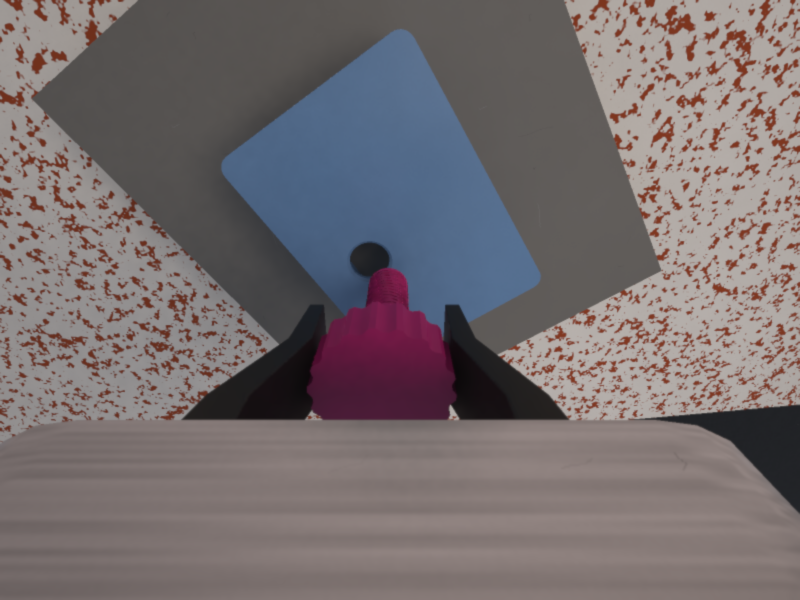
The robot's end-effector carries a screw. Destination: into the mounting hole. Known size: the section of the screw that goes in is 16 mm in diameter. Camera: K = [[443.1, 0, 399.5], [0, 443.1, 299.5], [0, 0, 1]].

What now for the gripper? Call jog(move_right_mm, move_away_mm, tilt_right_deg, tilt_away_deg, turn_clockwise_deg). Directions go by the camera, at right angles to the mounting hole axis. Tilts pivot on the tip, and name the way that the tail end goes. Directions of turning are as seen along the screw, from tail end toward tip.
jog(-7.2, -7.1, 3, 6, 0)
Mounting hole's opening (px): (369, 262)
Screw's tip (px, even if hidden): (388, 285)
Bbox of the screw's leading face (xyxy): [370, 268, 406, 301]
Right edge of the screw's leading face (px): (406, 285)
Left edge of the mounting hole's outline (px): (349, 262)
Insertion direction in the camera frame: [-0.06, -0.52, 0.85]
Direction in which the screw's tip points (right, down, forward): [0.00, -0.42, 0.91]
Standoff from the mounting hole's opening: 7.2 mm
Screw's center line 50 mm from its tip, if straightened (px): (394, 365)
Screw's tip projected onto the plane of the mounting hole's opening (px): (387, 276)
